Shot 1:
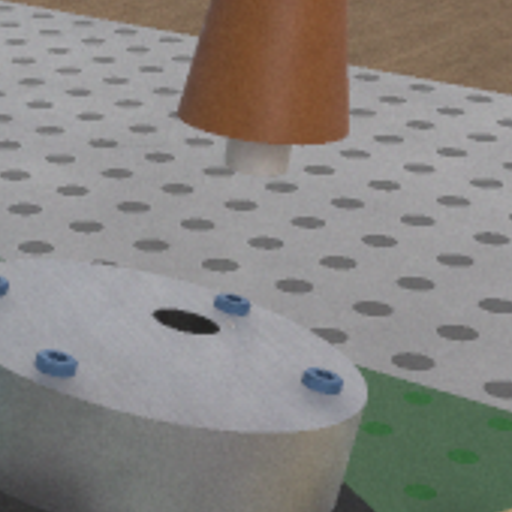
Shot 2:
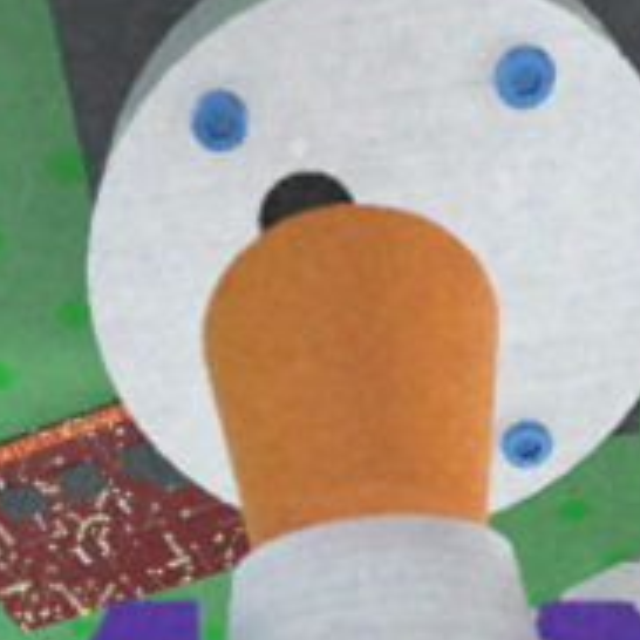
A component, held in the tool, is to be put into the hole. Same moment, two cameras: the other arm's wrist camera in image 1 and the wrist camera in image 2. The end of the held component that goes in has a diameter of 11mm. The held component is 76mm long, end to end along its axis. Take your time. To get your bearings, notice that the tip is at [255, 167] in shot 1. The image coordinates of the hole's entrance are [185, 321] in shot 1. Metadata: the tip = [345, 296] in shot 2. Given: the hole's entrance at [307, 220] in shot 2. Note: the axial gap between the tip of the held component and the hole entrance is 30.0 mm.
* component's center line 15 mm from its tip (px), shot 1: [268, 80]
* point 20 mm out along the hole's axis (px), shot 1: [213, 214]
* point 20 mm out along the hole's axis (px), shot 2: [312, 292]
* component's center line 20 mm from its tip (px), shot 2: [357, 418]
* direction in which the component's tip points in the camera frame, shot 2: [0.00, -0.73, 0.68]
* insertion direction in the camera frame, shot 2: [0.01, -0.64, 0.77]
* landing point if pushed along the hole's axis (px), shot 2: [333, 185]
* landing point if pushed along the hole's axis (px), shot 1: [213, 330]
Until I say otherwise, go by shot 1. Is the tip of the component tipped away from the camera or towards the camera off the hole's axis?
away
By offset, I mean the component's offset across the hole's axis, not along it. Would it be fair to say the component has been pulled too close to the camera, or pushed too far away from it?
pulled
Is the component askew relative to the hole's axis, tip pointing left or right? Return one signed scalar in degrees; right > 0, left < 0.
6
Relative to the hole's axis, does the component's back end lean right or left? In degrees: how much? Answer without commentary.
6° left
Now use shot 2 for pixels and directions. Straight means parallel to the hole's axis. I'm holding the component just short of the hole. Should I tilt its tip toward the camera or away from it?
Away from the camera.
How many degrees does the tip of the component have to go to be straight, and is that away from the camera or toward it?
7°, away from the camera
